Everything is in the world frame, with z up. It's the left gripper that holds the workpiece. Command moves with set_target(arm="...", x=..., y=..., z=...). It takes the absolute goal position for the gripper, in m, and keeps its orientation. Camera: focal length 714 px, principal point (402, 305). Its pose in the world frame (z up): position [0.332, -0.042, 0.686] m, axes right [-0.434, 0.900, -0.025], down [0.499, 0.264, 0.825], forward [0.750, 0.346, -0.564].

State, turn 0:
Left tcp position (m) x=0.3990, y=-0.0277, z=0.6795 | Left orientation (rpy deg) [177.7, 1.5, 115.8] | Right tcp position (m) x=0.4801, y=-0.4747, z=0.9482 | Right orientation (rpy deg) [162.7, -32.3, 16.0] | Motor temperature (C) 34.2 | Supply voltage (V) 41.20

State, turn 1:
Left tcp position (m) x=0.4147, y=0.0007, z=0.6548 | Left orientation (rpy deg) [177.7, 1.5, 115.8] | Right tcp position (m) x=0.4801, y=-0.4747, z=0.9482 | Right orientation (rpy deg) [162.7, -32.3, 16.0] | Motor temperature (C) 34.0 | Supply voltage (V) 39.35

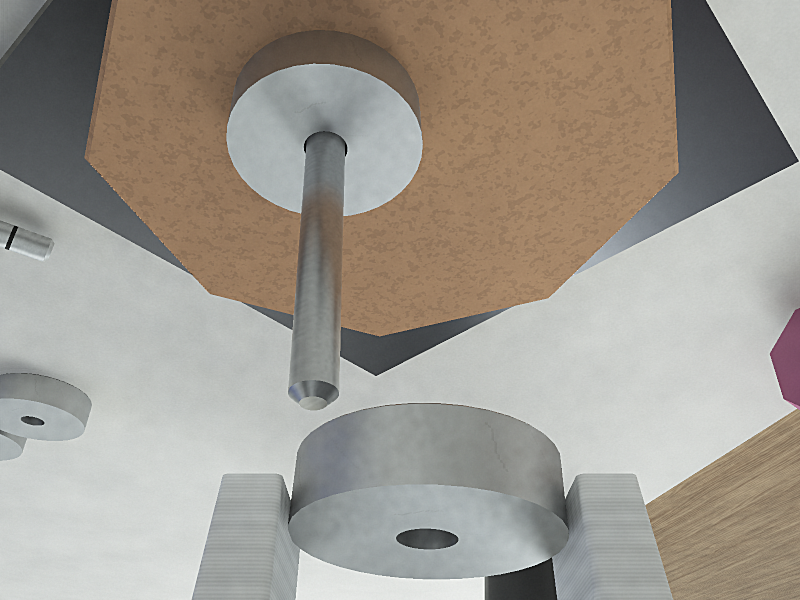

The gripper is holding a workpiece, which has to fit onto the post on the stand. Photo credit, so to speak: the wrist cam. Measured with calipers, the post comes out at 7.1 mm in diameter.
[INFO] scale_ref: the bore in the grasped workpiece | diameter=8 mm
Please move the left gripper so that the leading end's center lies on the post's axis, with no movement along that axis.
set_target(arm="left", x=0.4178, y=-0.0151, z=0.6555)
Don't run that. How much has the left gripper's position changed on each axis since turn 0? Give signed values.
x=0.0157, y=0.0284, z=-0.0247
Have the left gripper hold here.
set_target(arm="left", x=0.4147, y=0.0007, z=0.6548)
